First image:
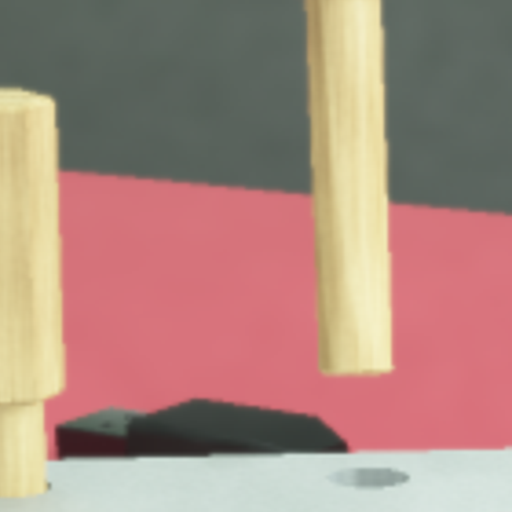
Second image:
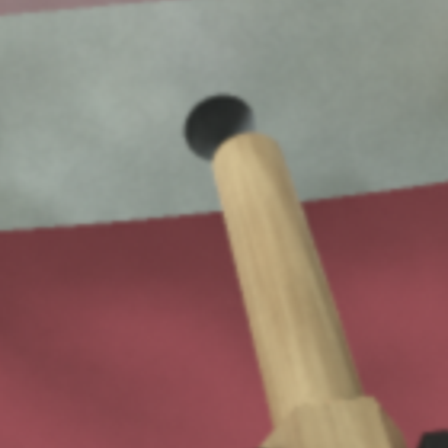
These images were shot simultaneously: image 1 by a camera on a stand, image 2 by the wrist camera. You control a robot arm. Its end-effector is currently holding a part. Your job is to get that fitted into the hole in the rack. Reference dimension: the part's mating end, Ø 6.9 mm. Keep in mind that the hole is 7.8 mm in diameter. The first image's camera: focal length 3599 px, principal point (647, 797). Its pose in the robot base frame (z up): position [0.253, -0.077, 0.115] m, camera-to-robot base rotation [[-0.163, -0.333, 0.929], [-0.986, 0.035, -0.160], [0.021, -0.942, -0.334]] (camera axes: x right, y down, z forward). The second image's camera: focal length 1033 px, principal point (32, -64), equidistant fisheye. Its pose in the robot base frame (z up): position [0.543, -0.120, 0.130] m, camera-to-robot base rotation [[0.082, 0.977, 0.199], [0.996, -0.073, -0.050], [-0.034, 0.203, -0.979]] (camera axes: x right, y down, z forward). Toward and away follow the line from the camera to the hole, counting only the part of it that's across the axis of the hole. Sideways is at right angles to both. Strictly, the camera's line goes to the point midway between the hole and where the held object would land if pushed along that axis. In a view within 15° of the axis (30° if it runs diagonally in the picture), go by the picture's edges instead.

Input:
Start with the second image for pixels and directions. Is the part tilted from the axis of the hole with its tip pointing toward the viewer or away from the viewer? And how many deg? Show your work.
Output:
Tip at (247, 160)
30 mm back along its center line: (312, 388)
If it were straight, that would be at (312, 330)
The difference has a component of 59.0 px away from the viewer
At about 10.62 px/mm, that's 59.0 / 10.62 = 5.6 mm
Its back end leans asin(5.6 / 30) = 11° that way, so its tip points toward the viewer
=> 11° toward

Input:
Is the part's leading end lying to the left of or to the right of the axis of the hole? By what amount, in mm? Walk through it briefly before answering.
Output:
Tip at (247, 160), hole at (220, 128)
Gap along the axis ≈ 10.3 mm
Pushed straight in, it lands at (231, 120)
Its miss has a component of 13.4 px to the right
Scale that way ≈ 9.44 px/mm
Offset = 13.4 / 9.44 = 1.4 mm
=> 1.4 mm right

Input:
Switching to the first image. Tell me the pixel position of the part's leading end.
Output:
(355, 373)

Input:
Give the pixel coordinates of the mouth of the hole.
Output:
(368, 477)

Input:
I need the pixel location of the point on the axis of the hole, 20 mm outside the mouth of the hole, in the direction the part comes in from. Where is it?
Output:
(367, 269)

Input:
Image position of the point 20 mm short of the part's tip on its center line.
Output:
(348, 157)

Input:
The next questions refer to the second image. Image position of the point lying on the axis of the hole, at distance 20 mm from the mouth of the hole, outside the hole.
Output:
(251, 214)

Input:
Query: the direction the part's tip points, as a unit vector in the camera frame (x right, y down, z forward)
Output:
[0.01, -0.38, 0.92]

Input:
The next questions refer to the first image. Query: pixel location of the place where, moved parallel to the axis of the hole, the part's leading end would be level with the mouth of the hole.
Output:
(356, 480)

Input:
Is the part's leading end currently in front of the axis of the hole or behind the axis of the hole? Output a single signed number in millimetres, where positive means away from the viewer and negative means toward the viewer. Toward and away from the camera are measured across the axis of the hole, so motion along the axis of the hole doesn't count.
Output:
-0.9
